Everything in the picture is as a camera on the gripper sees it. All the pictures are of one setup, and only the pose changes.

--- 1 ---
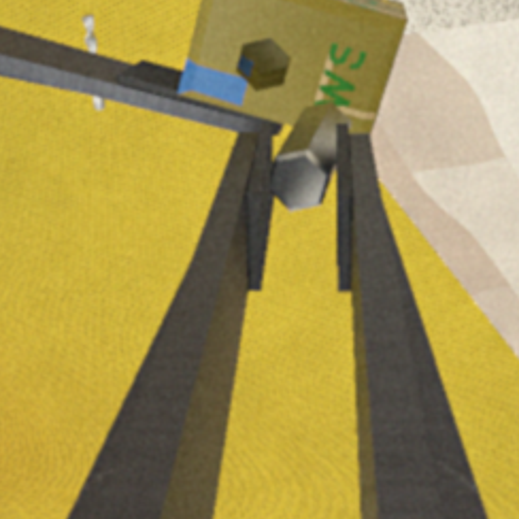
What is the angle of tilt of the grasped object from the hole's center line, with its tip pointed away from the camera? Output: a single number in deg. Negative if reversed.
4
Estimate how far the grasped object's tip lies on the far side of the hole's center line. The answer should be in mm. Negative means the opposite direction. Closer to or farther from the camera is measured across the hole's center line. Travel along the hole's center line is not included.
6
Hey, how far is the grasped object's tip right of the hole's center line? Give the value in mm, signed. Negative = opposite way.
12
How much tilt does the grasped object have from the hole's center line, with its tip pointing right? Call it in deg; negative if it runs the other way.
7
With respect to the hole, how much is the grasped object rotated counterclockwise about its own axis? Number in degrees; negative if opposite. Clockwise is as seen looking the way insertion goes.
1

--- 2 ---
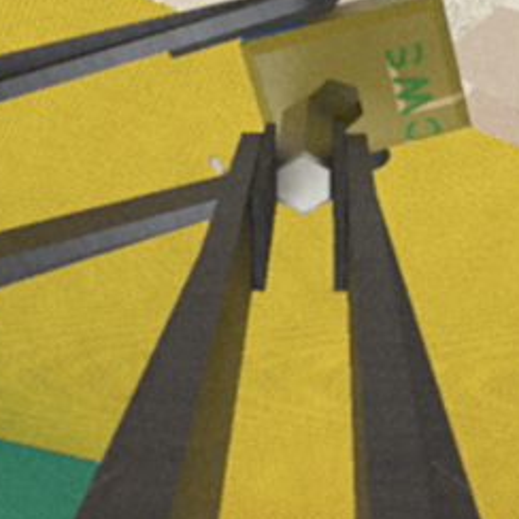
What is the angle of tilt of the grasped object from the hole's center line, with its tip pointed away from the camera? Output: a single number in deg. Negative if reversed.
0
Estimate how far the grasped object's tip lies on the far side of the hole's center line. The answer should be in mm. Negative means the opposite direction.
2
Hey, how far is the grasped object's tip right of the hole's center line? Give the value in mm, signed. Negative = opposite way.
-5
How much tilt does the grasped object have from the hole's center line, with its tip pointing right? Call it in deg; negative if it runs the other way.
0
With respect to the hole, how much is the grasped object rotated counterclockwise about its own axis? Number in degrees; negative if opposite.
-15

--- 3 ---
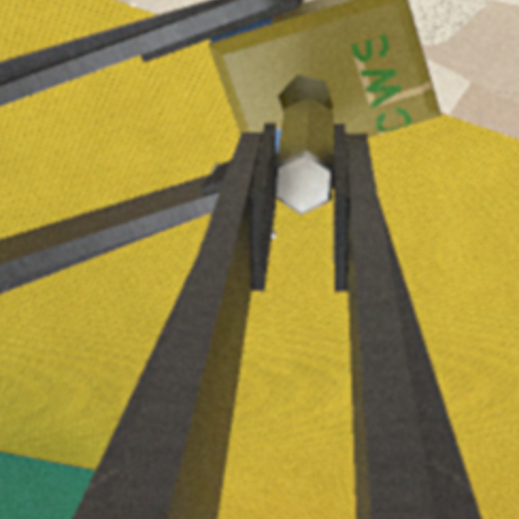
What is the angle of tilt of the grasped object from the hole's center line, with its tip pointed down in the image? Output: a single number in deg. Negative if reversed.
0
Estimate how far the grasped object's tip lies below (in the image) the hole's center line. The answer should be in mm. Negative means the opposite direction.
2
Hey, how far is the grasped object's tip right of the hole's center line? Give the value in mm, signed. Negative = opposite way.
0
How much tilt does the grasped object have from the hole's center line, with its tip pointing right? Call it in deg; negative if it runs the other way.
0
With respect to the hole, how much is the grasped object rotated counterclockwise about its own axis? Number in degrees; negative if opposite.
-22

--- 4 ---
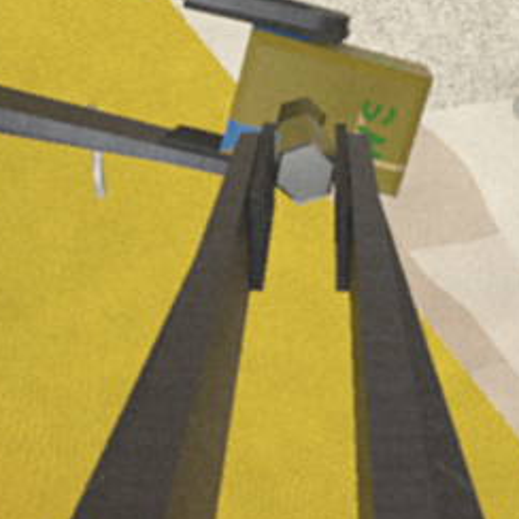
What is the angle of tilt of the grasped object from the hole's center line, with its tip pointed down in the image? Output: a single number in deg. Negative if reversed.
6
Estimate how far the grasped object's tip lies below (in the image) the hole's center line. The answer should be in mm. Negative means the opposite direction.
-1
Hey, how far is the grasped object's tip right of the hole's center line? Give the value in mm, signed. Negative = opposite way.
0
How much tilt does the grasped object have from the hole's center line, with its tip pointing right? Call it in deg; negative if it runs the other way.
-2
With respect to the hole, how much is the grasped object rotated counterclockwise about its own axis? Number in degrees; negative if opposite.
4

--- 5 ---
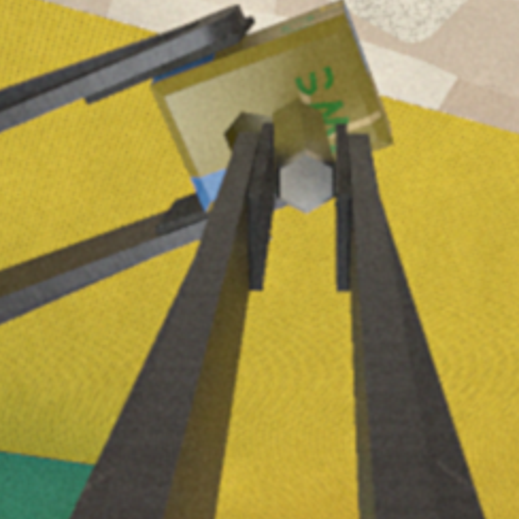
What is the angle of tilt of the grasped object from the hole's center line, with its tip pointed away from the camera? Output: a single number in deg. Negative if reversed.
2
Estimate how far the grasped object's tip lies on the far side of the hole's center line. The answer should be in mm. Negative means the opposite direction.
-4
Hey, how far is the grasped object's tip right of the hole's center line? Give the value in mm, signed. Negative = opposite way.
7
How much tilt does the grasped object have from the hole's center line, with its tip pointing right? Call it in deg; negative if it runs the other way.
-4
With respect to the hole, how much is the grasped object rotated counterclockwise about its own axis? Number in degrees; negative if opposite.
-21

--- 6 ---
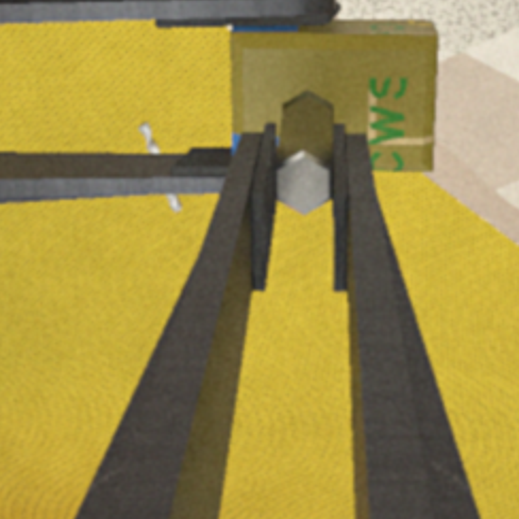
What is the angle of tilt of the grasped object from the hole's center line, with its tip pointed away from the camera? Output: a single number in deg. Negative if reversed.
0
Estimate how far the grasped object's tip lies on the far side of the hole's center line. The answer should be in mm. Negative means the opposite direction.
0
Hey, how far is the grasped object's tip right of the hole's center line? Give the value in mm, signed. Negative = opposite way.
0
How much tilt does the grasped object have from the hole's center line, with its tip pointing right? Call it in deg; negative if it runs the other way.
0
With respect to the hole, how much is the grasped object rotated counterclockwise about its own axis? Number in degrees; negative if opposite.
0

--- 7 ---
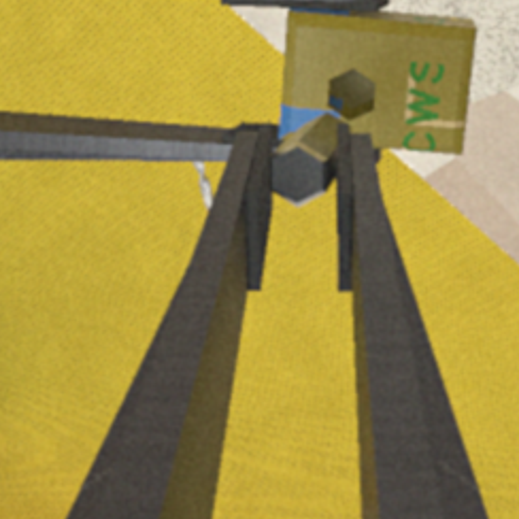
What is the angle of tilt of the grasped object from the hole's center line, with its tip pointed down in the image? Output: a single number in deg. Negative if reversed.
4
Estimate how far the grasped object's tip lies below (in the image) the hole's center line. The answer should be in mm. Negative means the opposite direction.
3
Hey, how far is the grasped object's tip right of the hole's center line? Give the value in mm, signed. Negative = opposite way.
-3
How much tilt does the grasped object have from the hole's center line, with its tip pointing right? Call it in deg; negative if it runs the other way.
4
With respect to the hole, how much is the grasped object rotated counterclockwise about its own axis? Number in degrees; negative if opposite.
4

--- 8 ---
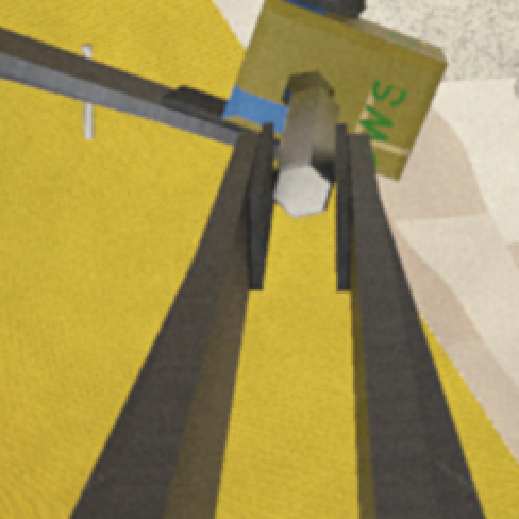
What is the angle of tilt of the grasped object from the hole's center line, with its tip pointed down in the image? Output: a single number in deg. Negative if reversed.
-6
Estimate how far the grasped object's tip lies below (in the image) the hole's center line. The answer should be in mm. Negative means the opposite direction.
-1
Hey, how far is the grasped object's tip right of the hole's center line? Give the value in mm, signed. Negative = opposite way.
1
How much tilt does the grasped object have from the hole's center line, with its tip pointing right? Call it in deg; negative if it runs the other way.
2
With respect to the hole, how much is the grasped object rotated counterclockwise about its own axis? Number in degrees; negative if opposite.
6
